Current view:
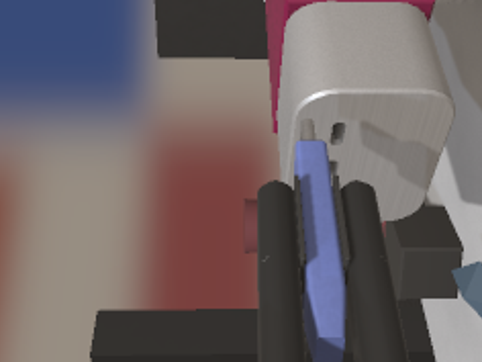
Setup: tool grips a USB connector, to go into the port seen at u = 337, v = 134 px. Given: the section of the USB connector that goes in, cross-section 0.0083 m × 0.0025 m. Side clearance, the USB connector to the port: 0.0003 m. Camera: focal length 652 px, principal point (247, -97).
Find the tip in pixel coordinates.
(306, 132)
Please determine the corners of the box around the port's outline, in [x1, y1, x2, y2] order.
[329, 122, 346, 145]
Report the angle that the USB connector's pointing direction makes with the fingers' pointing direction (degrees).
0°
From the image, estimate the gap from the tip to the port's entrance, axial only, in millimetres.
9.2 mm
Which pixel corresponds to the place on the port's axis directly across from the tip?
(343, 171)
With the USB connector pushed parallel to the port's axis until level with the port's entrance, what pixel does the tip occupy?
(302, 93)
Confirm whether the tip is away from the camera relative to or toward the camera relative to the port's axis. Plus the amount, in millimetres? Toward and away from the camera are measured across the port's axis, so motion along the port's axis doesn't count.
Toward, 15.9 mm
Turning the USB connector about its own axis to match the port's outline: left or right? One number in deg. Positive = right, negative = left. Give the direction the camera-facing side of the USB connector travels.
2
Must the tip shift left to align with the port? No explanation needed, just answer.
No
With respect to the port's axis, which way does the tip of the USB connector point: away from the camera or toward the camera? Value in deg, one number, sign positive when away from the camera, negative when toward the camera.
9
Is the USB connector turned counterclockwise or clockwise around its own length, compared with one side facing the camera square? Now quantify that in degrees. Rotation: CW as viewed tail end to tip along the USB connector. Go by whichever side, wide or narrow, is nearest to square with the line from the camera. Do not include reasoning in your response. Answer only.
Clockwise, 7°
